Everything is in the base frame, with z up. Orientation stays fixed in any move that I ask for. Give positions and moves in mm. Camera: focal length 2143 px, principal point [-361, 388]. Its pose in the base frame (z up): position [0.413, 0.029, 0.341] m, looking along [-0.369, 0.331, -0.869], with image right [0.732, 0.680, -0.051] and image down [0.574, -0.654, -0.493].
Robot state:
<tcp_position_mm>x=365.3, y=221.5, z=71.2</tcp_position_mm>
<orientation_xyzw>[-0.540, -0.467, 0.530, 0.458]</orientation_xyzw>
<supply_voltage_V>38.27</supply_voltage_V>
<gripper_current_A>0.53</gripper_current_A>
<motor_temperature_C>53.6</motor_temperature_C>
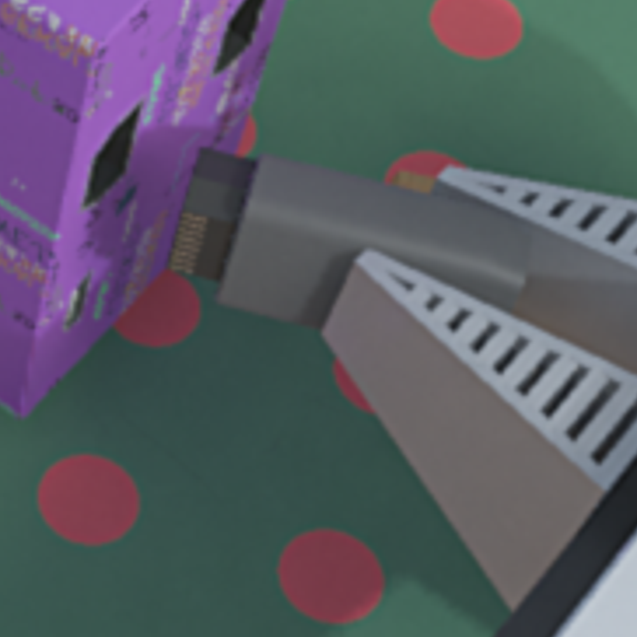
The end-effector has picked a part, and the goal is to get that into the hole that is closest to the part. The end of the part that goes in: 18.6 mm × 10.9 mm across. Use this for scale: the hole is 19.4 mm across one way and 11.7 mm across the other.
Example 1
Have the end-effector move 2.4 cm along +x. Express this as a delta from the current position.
x=24.0, y=0.0, z=0.0
